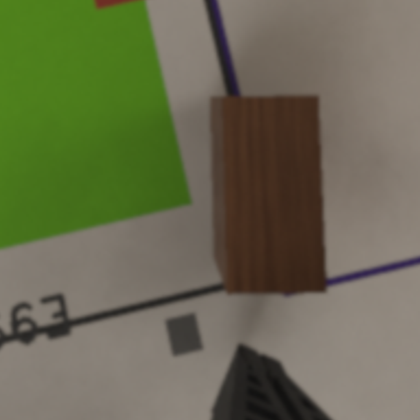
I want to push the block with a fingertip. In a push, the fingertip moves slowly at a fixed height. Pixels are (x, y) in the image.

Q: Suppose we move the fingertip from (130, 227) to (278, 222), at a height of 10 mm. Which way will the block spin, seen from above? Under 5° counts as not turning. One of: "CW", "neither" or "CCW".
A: CCW
